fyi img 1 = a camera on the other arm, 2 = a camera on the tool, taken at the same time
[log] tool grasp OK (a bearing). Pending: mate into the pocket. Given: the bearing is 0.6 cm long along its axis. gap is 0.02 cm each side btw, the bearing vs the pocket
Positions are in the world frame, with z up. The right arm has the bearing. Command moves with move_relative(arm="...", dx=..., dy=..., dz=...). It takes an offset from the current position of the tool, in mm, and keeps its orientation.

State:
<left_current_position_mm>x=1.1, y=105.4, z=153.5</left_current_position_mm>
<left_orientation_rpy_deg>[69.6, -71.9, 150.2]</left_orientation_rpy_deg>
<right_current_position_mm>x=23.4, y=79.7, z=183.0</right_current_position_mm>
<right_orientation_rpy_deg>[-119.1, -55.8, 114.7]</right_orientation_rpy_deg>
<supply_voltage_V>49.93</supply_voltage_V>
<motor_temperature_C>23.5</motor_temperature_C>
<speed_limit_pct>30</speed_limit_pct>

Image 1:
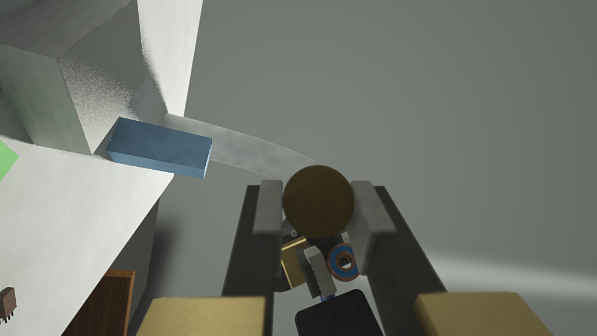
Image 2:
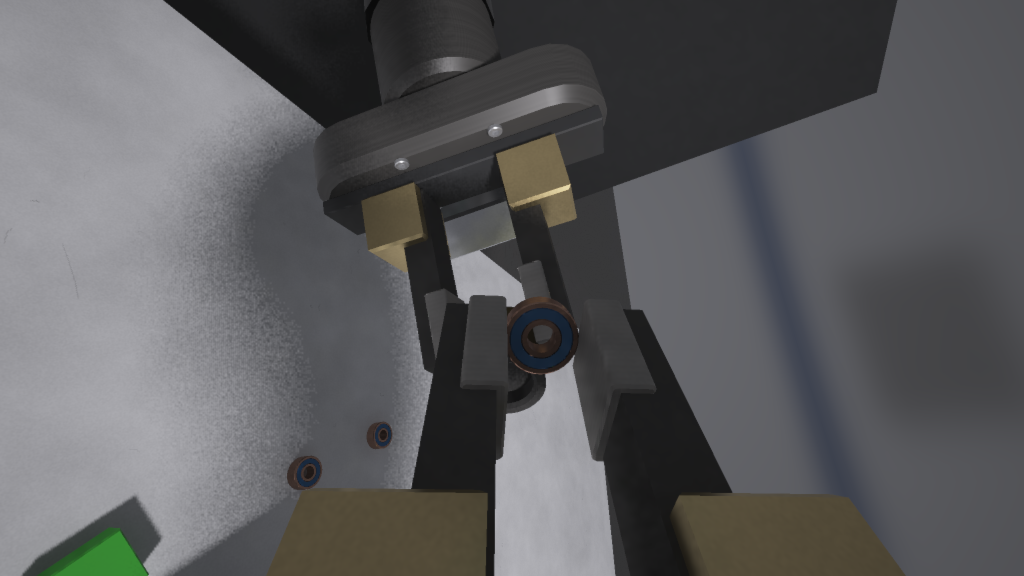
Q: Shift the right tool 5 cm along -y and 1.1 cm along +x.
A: move_relative(arm="right", dx=11.0, dy=-50.0, dz=0.0)
